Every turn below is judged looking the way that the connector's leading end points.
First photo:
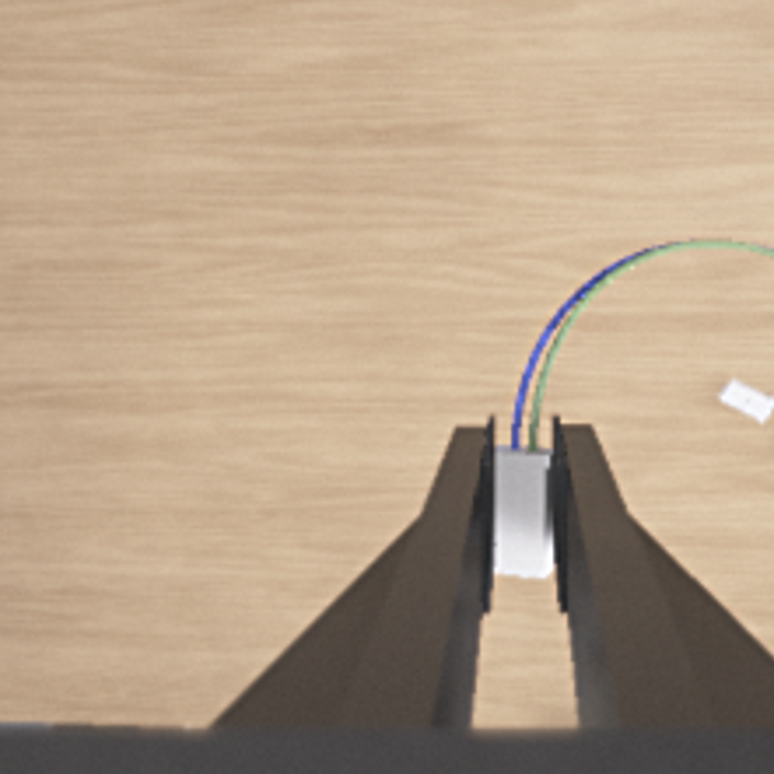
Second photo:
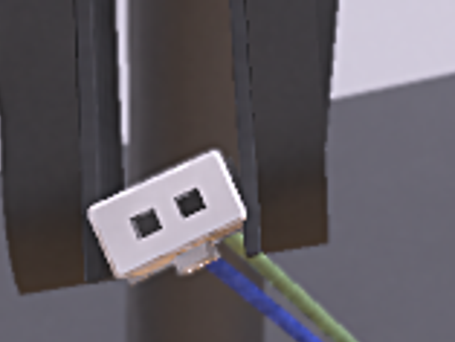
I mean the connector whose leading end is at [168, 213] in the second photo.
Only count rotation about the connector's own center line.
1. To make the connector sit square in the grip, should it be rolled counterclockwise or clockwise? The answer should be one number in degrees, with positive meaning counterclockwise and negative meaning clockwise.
19
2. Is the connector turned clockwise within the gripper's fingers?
yes
